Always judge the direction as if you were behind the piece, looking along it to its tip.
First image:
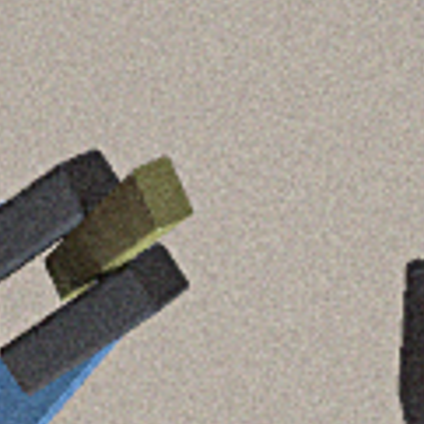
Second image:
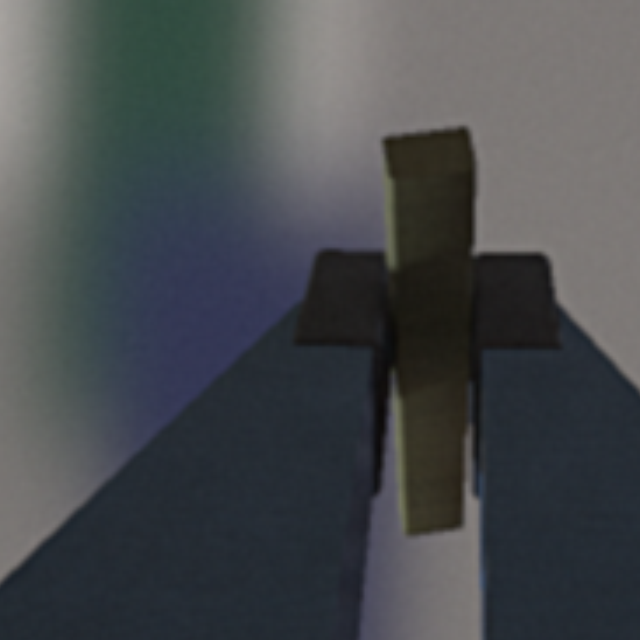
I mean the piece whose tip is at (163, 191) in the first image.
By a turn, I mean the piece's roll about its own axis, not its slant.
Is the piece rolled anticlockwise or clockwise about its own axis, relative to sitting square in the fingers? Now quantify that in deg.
10.0° anticlockwise
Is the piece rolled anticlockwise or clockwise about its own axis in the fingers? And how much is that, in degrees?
10.0° anticlockwise
